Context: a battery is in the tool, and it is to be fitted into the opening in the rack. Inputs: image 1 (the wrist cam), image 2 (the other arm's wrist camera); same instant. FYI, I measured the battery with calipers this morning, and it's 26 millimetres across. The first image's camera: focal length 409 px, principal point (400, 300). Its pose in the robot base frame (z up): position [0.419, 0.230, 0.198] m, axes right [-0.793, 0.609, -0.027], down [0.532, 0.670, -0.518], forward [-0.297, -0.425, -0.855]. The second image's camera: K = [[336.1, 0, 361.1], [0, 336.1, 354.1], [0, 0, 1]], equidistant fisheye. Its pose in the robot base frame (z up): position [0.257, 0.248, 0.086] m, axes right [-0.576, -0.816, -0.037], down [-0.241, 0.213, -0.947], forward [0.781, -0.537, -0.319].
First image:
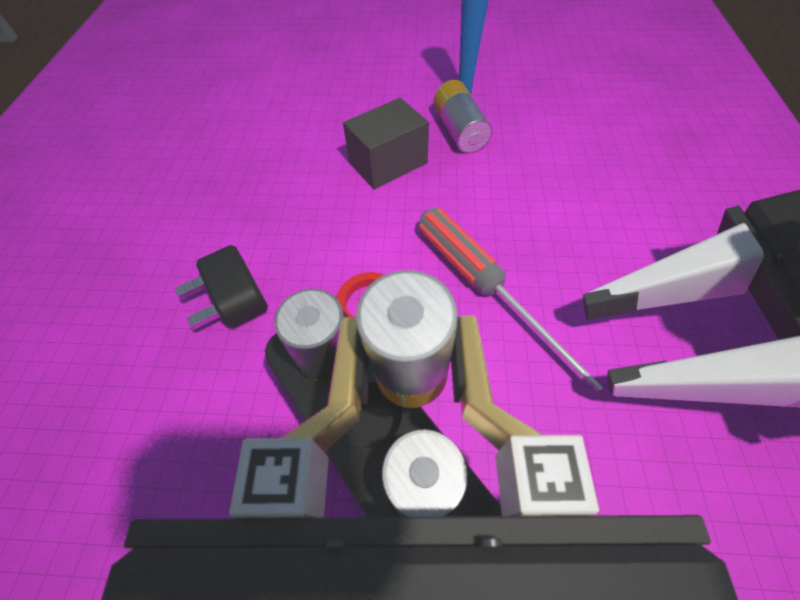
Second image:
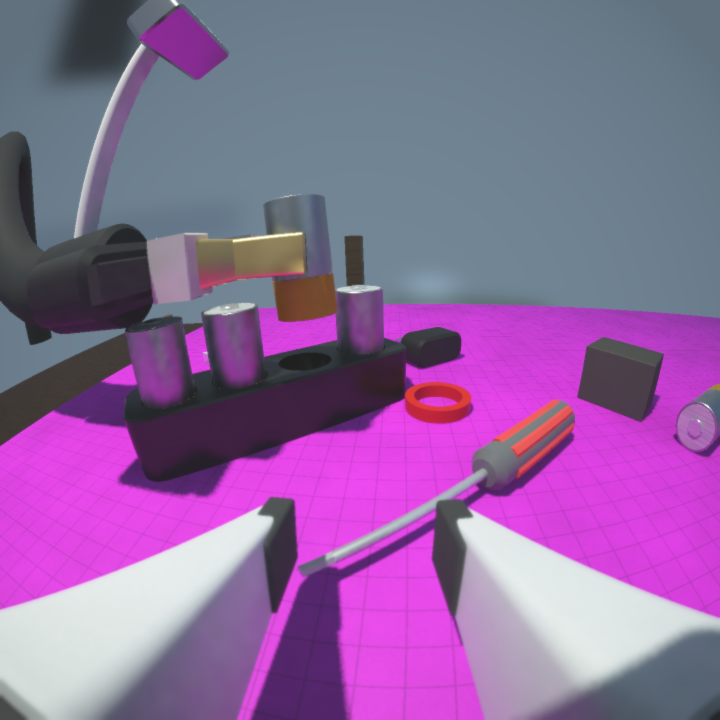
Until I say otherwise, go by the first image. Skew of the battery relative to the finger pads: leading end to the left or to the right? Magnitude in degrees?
Right, 2 degrees
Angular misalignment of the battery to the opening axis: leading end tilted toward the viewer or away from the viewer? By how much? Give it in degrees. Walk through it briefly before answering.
If it were straight, the battery would be seen about 21° from end-on
It's seen about 17° from end-on
Its top leans 21 - 17 = 4° toward the viewer, so its leading end points away from the viewer
=> Away, 4 degrees
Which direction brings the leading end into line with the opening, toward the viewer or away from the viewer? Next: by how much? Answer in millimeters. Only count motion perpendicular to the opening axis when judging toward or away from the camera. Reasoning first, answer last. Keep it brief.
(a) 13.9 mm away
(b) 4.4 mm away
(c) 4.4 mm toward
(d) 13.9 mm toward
The first image: leading end at (411, 371), opening at (369, 413)
The second image: leading end at (308, 315), opening at (304, 360)
Let g be the gap along the axis, d the offset away from the first image's camera, and s the offset to the right in the first image
s ≈ 18.7 mm
In the first image it looks 8.6 mm out along the axis: 0.29 g + 0.94 d - 0.18 s = 8.6
In the second image it looks 19.3 mm out along the axis: 0.95 g - 0.02 d - 0.33 s = 19.3
Solving: g = 26.9 mm, d = 4.4 mm
=> c
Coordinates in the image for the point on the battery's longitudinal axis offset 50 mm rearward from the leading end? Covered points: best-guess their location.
(406, 312)
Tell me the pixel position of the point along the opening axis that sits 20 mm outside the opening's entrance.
(364, 398)
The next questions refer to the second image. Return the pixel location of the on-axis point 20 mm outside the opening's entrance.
(301, 322)
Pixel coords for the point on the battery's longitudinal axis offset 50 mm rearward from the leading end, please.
(293, 200)
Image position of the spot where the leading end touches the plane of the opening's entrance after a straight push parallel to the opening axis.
(313, 373)
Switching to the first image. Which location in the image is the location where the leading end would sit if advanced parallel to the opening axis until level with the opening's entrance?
(411, 395)
